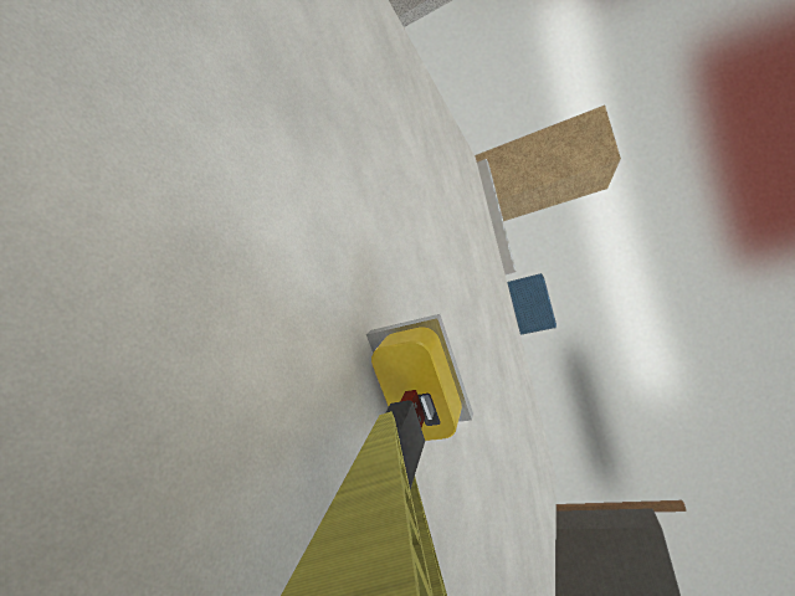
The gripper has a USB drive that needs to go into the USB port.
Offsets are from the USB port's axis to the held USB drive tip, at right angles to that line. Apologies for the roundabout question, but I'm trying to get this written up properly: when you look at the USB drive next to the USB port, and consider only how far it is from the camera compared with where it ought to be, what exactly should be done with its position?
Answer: Move it farther from the camera

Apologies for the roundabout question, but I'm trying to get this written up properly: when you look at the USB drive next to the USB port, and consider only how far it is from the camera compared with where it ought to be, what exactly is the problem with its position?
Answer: It's too close to the camera

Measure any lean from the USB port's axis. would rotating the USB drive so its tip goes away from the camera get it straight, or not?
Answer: no

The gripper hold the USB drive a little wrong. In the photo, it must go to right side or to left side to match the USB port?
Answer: Right side

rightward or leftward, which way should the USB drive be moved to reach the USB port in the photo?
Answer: rightward
